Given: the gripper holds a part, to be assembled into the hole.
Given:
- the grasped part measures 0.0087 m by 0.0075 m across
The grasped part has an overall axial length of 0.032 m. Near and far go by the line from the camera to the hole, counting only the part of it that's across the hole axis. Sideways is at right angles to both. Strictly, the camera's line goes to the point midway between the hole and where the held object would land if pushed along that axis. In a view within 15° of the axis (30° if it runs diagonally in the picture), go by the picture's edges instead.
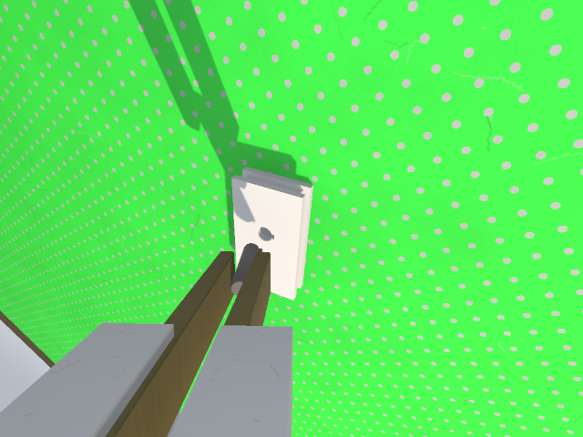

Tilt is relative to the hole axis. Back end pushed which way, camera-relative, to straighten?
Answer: Away from the camera.
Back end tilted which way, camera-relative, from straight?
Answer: Toward the camera.
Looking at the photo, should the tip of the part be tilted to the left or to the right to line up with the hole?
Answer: To the right.
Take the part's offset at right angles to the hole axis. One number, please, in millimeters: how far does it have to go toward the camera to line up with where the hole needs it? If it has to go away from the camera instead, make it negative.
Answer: +2.7 mm
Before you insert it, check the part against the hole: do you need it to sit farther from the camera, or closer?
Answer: Closer
